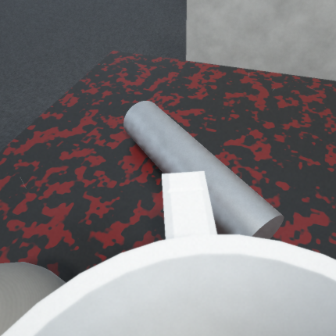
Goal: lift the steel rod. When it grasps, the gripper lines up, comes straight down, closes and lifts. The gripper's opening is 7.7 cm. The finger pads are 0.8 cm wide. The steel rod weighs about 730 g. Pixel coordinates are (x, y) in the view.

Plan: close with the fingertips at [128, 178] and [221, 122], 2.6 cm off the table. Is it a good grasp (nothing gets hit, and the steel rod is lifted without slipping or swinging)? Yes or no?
No
